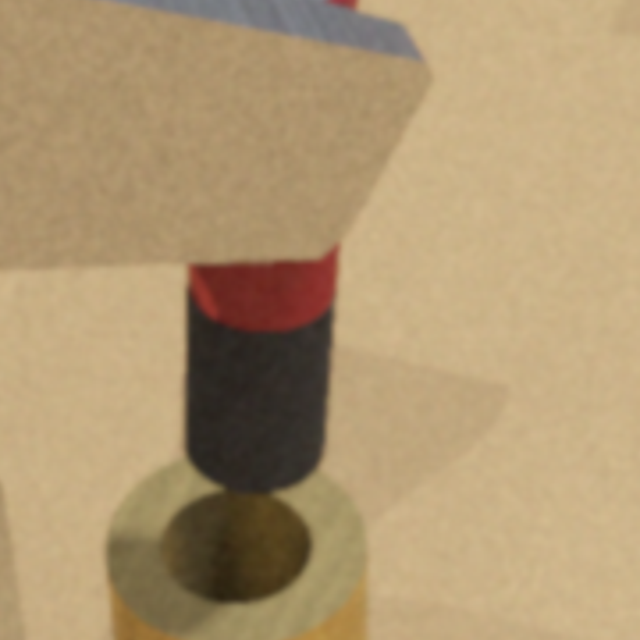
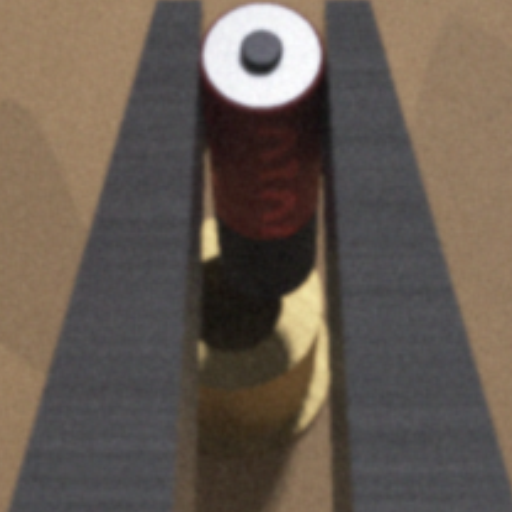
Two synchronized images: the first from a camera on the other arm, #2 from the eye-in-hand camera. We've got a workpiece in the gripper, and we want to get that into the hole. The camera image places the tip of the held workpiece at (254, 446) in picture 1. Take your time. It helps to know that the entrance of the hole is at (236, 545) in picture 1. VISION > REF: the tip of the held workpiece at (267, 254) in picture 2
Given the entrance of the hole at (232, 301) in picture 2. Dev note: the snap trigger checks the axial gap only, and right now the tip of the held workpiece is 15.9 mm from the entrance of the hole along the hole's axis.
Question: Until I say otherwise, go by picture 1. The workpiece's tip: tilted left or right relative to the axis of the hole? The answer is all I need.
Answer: Left

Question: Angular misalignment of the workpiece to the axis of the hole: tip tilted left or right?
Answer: Left

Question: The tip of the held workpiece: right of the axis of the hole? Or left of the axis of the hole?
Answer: Right

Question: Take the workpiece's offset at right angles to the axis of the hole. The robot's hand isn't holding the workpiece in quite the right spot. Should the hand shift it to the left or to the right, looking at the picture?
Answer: It should shift it to the left.

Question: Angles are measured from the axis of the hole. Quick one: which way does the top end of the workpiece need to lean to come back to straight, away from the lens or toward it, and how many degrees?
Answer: Toward the lens, 2°

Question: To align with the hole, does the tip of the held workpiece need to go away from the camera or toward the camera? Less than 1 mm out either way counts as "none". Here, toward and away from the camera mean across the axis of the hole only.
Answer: Away

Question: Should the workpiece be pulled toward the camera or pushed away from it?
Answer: pushed
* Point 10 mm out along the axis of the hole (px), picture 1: (232, 461)
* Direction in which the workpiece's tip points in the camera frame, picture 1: [-0.11, 0.65, 0.75]
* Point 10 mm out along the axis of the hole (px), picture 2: (230, 275)
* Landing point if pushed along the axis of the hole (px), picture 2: (268, 297)
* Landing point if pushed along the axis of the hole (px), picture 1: (259, 582)
